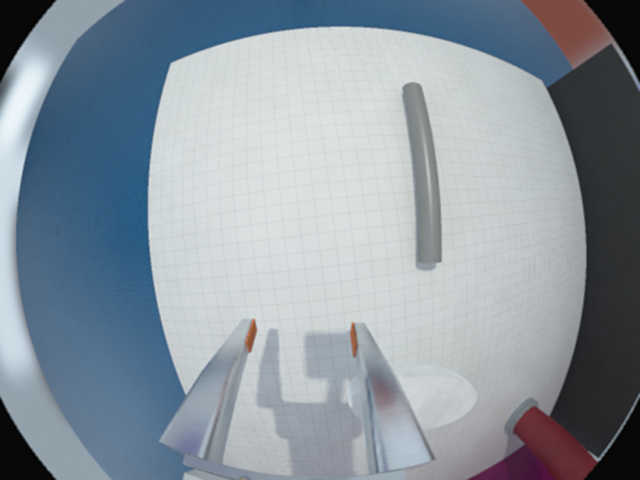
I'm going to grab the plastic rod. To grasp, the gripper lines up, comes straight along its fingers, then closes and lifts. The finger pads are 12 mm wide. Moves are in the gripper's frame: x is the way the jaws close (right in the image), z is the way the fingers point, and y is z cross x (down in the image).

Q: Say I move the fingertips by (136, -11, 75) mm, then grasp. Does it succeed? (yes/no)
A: yes
